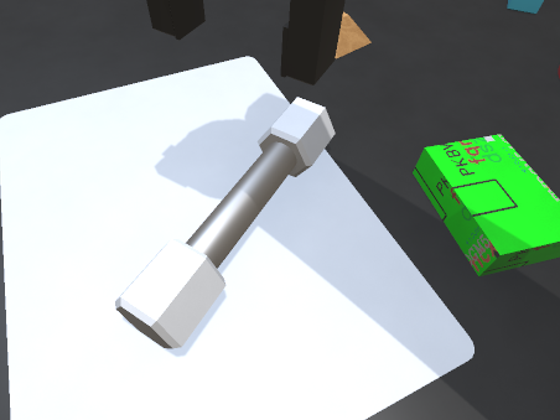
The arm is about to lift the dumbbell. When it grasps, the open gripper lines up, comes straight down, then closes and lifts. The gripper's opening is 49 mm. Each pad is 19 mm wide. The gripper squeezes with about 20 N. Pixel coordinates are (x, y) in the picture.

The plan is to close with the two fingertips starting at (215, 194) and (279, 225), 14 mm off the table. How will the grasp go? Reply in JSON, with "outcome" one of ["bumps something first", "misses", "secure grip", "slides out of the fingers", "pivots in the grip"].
{"outcome": "secure grip"}
